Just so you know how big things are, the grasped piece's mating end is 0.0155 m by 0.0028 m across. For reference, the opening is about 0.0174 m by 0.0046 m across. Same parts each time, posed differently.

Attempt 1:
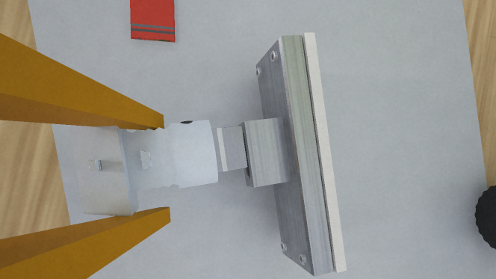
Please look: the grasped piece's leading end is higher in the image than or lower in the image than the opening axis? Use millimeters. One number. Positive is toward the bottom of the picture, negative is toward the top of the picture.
-3.2

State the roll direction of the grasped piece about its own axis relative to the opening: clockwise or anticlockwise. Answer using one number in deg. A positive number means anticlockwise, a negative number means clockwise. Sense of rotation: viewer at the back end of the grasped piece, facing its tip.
0

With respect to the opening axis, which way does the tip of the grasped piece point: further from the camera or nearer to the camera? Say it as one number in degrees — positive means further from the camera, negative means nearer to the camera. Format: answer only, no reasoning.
0

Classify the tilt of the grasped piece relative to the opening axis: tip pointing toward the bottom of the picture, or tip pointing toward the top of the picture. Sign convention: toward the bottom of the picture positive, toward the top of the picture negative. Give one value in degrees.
0
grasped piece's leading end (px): [243, 146]
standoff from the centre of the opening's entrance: 1.7 mm

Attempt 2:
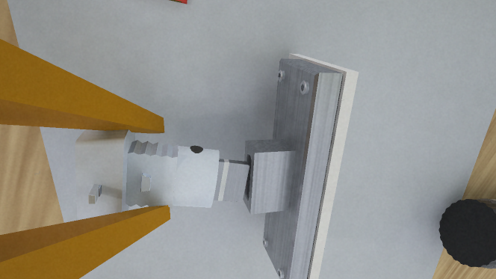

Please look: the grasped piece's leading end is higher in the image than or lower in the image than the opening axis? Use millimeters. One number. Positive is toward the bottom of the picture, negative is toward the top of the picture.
1.6

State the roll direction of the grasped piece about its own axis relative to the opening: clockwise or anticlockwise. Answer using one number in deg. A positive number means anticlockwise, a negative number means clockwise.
-1

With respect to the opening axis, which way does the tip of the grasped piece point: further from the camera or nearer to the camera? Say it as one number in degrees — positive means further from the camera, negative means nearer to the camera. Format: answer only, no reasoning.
-1

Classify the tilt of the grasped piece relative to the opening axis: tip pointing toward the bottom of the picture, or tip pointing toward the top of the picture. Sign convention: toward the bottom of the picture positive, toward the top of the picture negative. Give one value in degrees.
9
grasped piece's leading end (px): [245, 182]
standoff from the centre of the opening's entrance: 1.2 mm

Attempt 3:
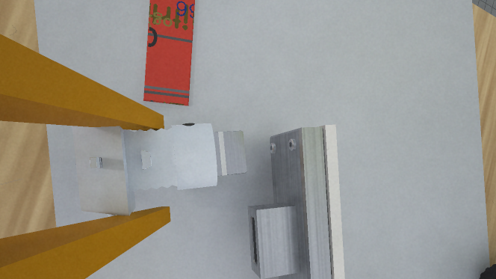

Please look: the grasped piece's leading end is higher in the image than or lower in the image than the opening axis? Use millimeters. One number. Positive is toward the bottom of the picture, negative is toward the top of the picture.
-33.0

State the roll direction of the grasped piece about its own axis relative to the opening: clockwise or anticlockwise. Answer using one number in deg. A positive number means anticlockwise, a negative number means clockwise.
0

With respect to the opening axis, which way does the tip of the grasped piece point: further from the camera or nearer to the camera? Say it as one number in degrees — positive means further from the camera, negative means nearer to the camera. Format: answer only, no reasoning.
0

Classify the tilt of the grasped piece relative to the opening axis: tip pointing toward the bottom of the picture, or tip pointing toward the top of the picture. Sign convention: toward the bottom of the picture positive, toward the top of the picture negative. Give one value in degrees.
-2
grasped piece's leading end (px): [244, 151]
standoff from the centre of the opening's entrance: 1.6 mm

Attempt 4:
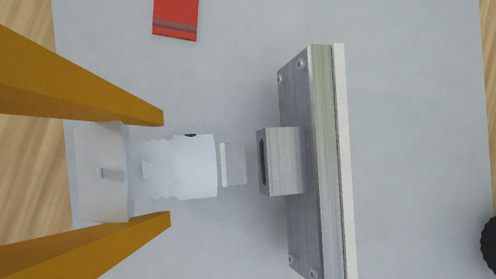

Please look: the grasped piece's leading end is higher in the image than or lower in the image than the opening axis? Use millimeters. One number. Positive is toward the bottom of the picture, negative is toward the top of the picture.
0.0

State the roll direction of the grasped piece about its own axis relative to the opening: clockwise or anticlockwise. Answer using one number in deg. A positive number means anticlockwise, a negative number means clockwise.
0

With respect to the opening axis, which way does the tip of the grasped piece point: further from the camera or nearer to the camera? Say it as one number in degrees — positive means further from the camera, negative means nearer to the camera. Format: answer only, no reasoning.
0

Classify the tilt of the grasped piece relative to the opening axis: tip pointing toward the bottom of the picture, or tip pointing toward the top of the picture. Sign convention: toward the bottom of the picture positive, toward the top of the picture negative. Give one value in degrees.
0
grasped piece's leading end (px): [244, 163]
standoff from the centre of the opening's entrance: 6.8 mm

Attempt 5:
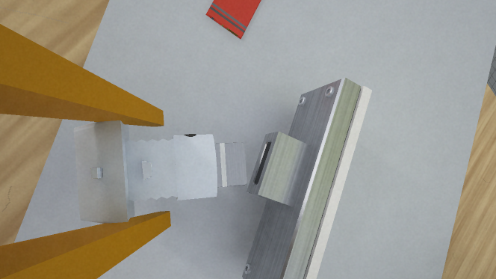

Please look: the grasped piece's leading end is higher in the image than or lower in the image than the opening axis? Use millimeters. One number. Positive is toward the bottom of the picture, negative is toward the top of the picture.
2.7

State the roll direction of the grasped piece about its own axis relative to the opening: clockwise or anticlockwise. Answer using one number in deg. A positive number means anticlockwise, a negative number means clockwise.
0

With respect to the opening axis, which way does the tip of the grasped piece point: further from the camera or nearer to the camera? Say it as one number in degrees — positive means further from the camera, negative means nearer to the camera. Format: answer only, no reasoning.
-3

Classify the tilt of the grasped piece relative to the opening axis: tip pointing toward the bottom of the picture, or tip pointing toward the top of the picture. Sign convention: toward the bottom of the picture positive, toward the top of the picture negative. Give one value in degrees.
-24
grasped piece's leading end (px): [244, 163]
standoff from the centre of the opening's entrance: 7.1 mm

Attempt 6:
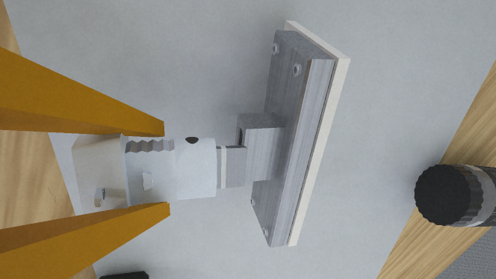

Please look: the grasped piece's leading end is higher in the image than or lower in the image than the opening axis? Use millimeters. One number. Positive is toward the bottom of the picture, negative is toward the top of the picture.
6.6

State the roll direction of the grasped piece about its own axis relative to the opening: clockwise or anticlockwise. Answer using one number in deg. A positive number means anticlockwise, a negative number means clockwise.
13

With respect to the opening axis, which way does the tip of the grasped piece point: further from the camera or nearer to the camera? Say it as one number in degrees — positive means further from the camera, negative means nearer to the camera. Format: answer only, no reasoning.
-1

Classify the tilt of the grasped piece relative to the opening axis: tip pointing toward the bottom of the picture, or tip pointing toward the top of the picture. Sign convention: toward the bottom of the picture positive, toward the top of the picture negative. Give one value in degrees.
1
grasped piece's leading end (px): [245, 165]
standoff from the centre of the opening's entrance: 0.3 mm

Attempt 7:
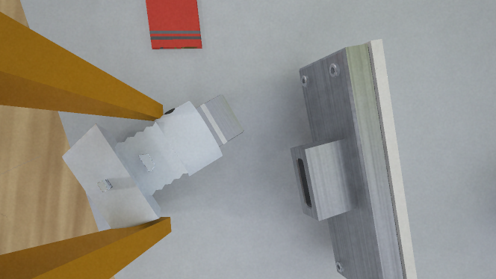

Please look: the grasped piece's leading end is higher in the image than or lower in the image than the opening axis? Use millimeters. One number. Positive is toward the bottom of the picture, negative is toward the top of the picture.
-30.2

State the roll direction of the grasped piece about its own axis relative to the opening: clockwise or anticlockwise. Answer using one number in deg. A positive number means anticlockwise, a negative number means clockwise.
5

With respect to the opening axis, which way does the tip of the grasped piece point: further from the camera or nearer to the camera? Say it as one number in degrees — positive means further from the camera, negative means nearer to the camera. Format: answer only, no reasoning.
-1

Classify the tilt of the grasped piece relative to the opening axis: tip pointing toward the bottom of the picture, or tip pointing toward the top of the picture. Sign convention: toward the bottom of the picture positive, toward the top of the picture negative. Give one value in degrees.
-17
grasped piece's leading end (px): [232, 113]
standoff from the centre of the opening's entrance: 15.3 mm

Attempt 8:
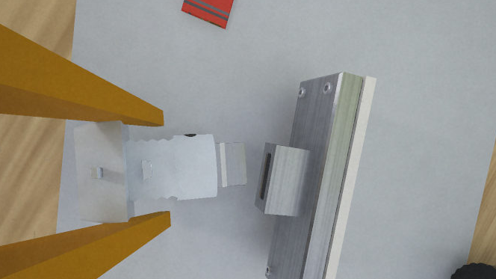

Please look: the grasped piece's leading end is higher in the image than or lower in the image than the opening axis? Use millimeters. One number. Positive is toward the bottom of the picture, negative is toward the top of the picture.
-3.8

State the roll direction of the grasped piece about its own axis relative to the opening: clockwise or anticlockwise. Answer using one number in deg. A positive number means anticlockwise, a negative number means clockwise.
9

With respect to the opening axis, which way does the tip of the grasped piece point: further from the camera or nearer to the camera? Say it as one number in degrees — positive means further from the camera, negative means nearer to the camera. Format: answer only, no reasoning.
-2

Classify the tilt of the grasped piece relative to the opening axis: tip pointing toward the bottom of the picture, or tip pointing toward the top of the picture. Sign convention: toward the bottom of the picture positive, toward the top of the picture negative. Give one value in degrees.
-11
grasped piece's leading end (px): [244, 163]
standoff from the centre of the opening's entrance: 7.4 mm
